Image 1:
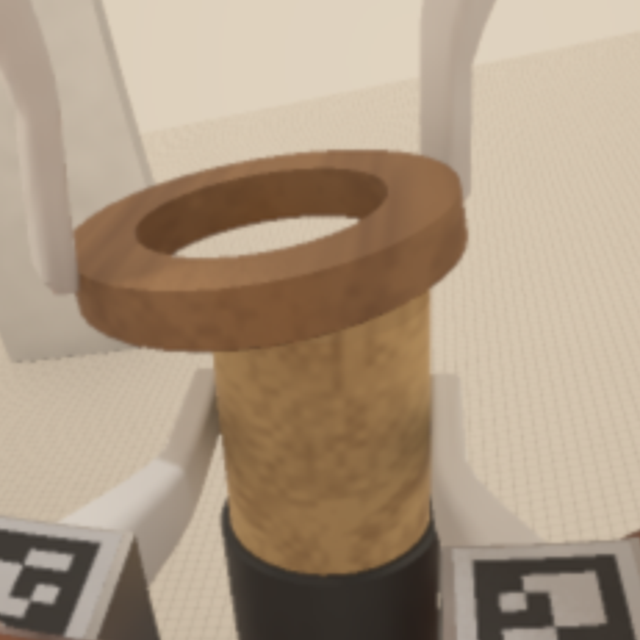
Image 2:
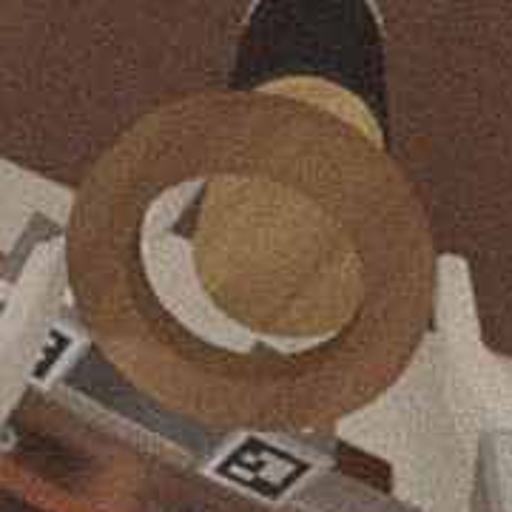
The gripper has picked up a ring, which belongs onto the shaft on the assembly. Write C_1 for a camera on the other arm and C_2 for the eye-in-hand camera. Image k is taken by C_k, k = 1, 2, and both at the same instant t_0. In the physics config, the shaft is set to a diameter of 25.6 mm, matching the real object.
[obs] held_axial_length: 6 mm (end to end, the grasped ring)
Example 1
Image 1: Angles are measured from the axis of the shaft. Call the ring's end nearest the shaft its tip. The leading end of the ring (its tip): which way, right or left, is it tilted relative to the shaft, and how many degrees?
Right, 8°

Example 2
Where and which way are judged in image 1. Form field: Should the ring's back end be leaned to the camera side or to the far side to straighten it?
The back end should be leaned 2° to the camera side.

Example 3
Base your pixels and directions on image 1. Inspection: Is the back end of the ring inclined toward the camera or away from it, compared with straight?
The back end is inclined 2° away from the camera.

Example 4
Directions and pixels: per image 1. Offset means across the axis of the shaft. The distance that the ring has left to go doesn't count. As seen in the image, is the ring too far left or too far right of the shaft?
Too far left

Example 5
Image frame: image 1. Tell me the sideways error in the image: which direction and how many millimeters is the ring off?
Left, 5.3 mm
